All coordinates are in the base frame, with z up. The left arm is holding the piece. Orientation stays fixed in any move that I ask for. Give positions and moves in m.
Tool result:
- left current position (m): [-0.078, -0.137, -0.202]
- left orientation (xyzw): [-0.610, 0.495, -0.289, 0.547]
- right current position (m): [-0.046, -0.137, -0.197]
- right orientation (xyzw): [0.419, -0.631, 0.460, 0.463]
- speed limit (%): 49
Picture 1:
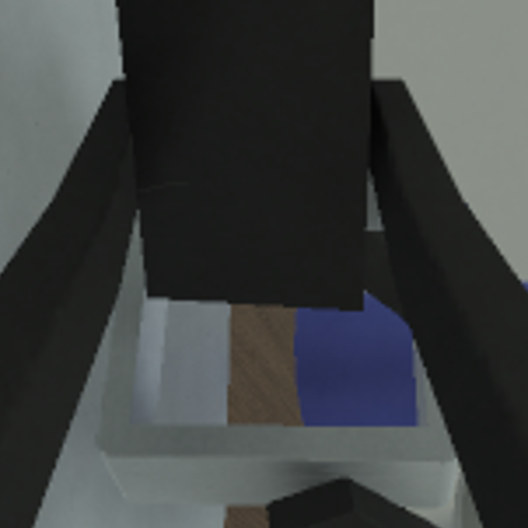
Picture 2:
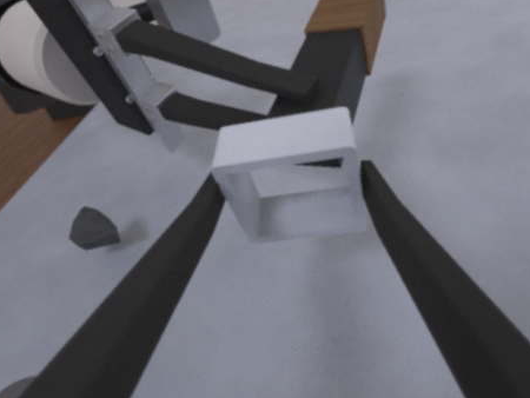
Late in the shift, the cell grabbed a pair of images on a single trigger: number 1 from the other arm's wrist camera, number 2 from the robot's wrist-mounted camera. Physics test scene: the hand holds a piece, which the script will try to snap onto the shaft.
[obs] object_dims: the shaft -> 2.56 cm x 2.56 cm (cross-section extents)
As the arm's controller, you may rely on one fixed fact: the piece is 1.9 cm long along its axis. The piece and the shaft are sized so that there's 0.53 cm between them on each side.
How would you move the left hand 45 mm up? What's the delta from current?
[0.000, 0.000, 0.045]
